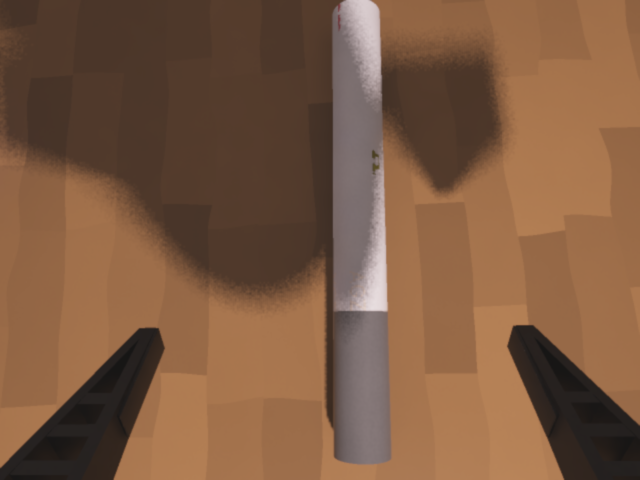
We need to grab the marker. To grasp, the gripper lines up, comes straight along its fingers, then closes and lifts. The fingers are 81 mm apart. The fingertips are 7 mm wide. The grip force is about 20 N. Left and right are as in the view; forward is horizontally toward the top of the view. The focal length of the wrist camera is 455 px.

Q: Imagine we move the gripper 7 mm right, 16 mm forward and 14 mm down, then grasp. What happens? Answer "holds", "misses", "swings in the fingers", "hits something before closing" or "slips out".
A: misses
